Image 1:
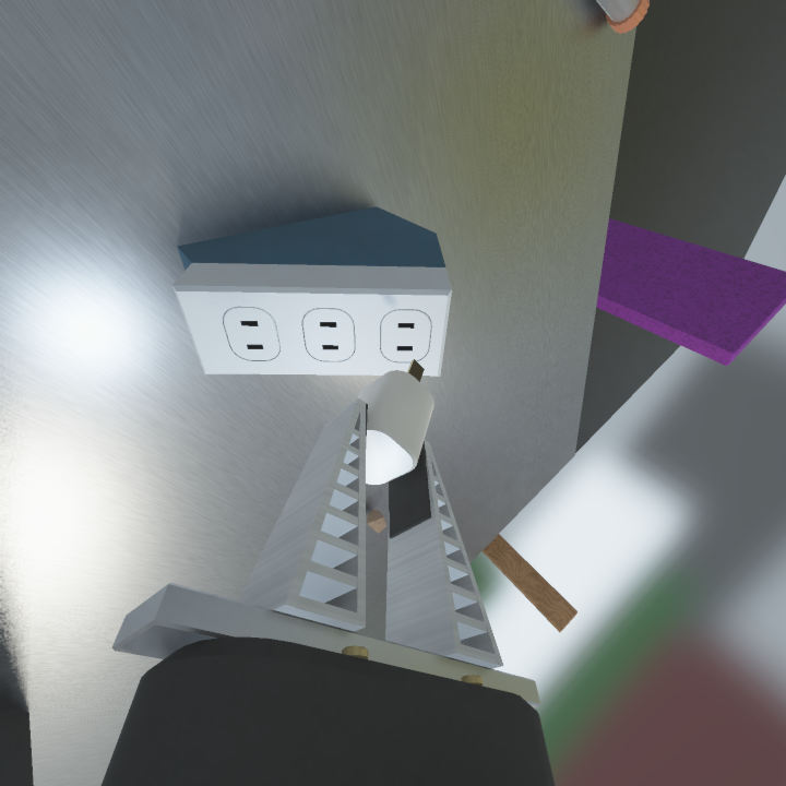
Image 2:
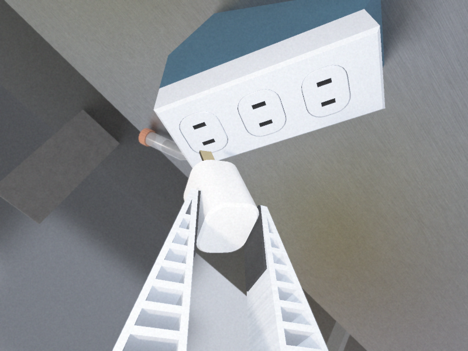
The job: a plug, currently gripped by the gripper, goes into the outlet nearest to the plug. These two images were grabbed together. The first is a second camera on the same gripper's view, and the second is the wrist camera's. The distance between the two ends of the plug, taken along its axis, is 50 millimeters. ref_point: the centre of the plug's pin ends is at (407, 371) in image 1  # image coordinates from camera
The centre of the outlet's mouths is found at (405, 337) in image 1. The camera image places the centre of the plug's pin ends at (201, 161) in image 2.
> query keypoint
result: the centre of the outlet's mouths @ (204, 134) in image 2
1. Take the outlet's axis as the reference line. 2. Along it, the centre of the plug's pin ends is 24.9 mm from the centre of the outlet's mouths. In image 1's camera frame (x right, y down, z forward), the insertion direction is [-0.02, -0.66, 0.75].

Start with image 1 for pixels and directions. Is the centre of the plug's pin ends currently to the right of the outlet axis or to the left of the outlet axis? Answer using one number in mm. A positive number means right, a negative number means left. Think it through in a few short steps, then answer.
Tip at (407, 371), outlet at (405, 337)
Gap along the axis ≈ 24.9 mm
Pushed straight in, it lands at (405, 338)
Its miss has a component of 0.2 px left
Scale that way ≈ 2.13 px/mm
Offset = 0.2 / 2.13 = 0.1 mm
Final answer: -0.1
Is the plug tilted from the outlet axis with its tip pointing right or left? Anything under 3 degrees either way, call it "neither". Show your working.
Tip at (407, 371)
30 mm back along its center line: (388, 418)
If it were straight, that would be at (411, 422)
The difference has a component of 22.9 px left
At about 2.72 px/mm, that's 22.9 / 2.72 = 8.4 mm
Its back end leans asin(8.4 / 30) = 16° that way, so its tip points right
Final answer: Right
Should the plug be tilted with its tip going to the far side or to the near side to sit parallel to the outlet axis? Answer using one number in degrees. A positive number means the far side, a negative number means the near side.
-3
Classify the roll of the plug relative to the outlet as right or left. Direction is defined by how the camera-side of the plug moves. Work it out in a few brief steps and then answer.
Across its tip, its midline runs from (402, 366) to (412, 376)
Matched to the outlet, that would run from (400, 370) to (415, 372)
So it's rolled about 42° right
Final answer: Right
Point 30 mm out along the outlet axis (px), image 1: (408, 377)
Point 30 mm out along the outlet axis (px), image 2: (201, 169)
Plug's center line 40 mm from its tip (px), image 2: (221, 214)
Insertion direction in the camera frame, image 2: [-0.03, -0.70, 0.71]
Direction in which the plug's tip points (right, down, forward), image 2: [-0.30, -0.60, 0.74]
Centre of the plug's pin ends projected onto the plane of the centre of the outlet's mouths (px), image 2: (203, 133)
